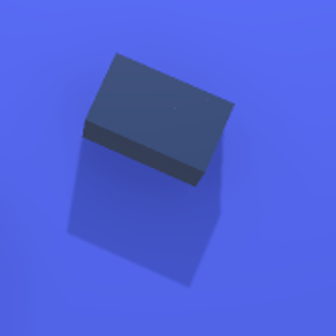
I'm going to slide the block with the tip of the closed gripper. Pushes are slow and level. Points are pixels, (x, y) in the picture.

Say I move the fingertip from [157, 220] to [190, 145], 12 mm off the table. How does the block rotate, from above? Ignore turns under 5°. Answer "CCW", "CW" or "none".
CCW
